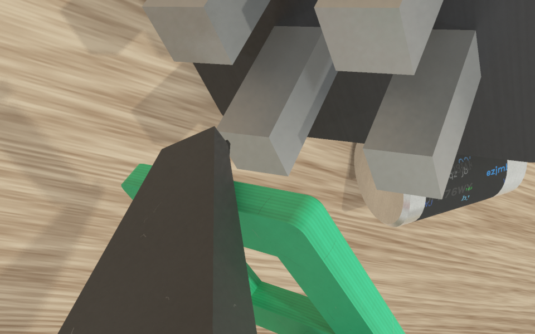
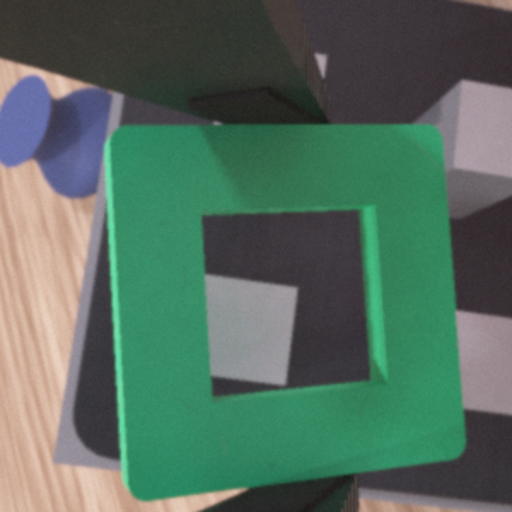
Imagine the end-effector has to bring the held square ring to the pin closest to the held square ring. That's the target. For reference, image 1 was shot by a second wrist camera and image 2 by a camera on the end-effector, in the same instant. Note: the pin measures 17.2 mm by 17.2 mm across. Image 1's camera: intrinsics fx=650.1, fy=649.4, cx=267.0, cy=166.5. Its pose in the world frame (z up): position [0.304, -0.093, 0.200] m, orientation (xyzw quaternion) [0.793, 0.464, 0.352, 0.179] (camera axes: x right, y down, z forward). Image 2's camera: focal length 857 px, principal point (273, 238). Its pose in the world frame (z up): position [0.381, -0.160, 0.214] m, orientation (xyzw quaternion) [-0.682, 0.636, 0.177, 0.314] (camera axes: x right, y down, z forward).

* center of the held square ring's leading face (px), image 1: (276, 258)
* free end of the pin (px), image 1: (364, 41)
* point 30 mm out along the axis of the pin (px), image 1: (310, 159)
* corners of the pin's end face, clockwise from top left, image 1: (314, 7), (399, 7), (414, 75), (335, 70)
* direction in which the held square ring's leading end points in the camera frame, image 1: [0.54, -0.73, 0.43]
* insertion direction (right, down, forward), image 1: [0.39, -0.78, 0.49]
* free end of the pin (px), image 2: (243, 329)
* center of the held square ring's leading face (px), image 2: (283, 300)
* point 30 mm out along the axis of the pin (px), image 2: (267, 321)
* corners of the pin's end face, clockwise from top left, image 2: (201, 273), (297, 287), (285, 385), (187, 372)
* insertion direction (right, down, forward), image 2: [-0.15, 0.14, 0.98]
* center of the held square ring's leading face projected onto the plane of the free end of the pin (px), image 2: (239, 319)
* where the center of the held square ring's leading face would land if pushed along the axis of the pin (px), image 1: (371, 48)
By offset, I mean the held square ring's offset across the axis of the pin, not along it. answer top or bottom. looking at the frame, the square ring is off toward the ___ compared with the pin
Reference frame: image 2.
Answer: top
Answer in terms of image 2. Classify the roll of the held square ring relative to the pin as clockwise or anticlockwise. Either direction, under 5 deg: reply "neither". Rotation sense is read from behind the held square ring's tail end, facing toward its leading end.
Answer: anticlockwise
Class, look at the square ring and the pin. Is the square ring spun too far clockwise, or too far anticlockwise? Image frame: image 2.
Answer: anticlockwise
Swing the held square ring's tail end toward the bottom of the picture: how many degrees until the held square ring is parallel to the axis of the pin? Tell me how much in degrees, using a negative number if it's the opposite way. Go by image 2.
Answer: -4
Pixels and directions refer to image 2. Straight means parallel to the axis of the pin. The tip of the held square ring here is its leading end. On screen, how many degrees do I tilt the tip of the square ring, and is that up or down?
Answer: 4°, down
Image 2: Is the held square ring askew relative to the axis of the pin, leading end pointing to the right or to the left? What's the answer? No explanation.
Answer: left
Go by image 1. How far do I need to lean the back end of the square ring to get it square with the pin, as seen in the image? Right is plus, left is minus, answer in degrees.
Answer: 10°
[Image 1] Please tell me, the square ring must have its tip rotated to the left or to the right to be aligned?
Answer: To the left.
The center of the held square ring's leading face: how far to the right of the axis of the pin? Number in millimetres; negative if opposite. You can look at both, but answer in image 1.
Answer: 1.6
